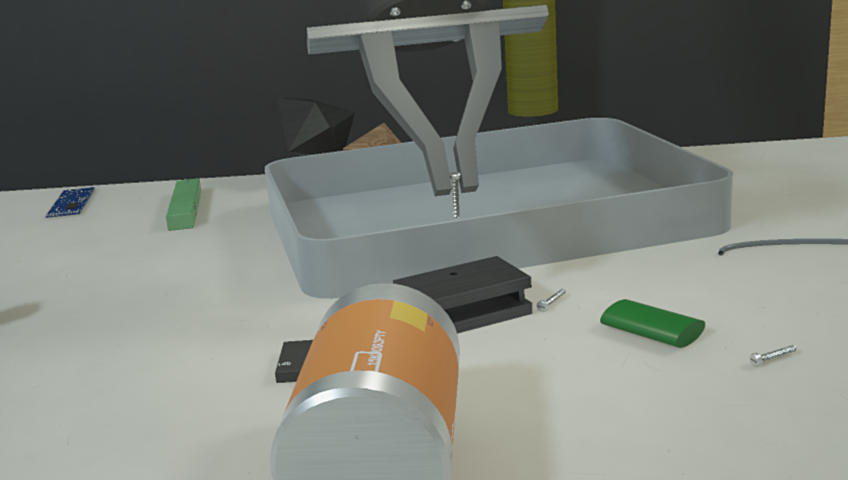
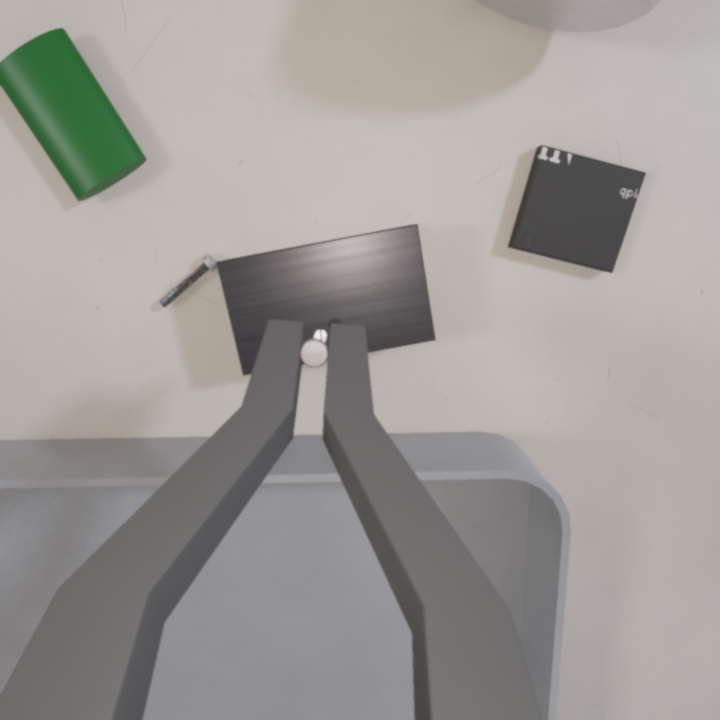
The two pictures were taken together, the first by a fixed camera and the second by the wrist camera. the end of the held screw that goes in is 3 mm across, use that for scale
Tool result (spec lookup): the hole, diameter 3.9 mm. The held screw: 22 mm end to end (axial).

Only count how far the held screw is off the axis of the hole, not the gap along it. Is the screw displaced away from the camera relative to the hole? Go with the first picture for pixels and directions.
No
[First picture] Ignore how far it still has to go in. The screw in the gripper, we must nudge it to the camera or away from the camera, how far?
Away from the camera, 1 mm.
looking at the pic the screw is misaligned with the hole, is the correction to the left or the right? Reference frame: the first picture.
to the left
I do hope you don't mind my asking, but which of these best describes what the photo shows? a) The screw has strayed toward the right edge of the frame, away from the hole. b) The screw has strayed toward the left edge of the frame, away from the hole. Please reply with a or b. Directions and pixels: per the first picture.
a
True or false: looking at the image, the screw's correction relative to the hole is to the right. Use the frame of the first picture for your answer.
False
